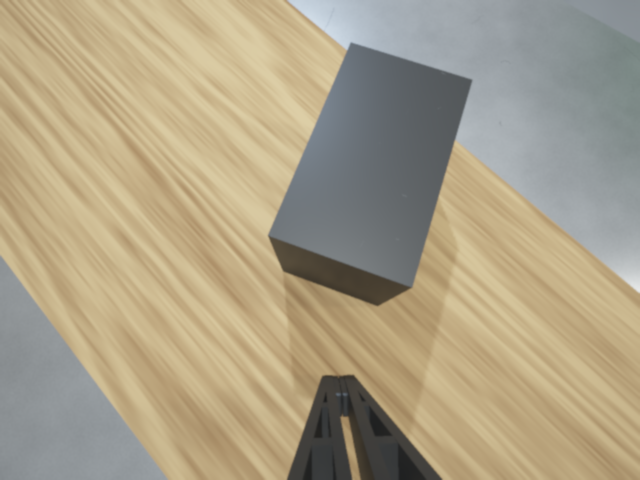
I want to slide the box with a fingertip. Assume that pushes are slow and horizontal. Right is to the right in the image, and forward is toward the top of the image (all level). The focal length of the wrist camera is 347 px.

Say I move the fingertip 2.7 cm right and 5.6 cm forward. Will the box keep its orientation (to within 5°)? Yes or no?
No

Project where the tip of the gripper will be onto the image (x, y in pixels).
(396, 249)

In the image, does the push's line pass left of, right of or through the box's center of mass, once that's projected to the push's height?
Right of it
